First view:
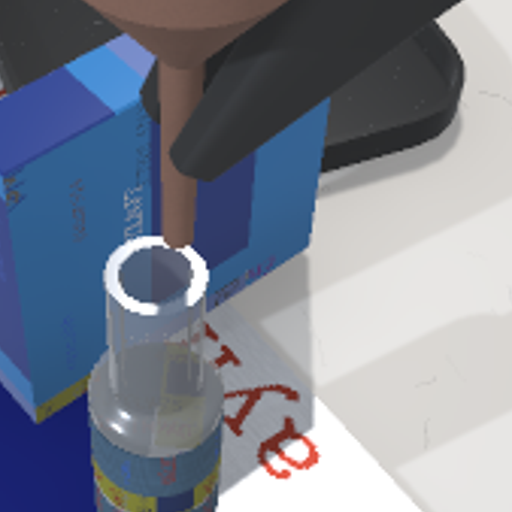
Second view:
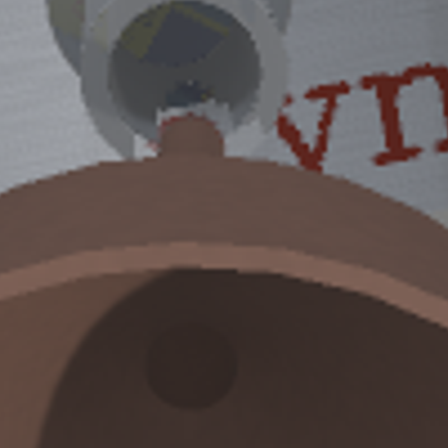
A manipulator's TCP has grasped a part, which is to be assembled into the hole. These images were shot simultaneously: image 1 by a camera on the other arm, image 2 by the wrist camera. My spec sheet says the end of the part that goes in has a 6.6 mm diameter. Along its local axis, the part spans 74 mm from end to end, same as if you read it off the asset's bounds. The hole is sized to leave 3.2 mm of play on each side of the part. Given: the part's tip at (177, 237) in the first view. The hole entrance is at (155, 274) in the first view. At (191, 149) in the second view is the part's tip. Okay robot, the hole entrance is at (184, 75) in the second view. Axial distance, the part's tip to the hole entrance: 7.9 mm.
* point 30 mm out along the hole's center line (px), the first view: (155, 152)
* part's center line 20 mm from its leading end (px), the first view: (179, 158)
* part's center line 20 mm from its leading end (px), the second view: (191, 229)
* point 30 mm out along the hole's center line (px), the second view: (204, 186)
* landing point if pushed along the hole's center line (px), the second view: (186, 122)
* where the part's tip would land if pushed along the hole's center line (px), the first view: (177, 266)
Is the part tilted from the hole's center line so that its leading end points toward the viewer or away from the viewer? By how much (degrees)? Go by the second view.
1.5 degrees away
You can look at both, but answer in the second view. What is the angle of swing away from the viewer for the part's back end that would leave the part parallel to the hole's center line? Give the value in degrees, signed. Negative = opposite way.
1.5
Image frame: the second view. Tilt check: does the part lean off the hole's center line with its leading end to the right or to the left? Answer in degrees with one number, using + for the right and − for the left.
2.6
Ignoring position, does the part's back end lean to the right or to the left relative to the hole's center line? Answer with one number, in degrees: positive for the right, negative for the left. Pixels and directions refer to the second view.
-2.6
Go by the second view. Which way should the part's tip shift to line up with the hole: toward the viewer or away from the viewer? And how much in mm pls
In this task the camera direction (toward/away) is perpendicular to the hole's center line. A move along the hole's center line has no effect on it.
4.1 mm toward
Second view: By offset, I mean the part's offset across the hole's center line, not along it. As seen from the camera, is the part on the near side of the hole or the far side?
far
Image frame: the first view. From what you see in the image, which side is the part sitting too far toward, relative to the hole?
The right
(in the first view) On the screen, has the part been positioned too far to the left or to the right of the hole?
It has been positioned too far to the right.
